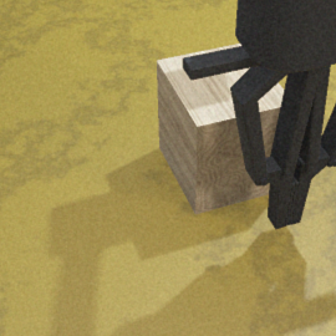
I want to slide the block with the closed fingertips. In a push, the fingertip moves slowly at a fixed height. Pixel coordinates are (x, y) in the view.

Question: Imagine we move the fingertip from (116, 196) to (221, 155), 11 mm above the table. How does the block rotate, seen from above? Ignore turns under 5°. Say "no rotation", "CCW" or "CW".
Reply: no rotation
